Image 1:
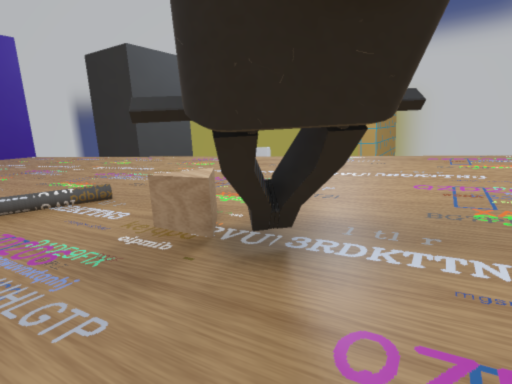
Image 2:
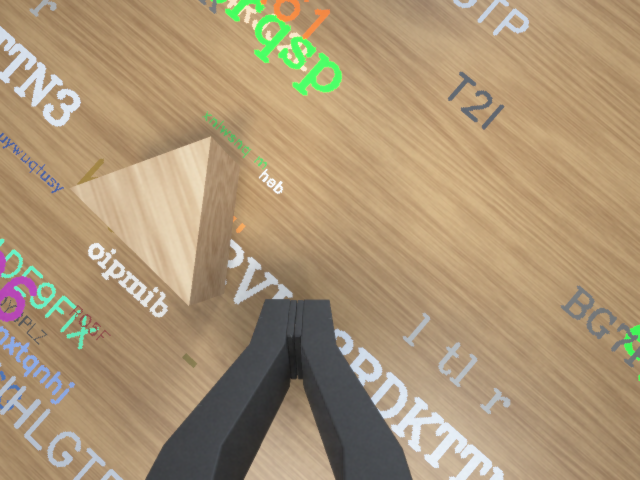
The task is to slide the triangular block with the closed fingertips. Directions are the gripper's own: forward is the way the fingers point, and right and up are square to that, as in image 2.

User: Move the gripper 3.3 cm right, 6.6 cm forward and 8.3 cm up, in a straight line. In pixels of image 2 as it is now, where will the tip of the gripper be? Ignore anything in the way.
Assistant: (385, 43)

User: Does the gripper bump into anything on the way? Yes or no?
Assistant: No

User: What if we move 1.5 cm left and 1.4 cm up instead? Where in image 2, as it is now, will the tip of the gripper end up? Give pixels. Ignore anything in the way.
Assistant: (254, 294)

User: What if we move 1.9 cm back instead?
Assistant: (294, 369)

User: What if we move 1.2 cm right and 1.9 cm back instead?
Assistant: (331, 366)
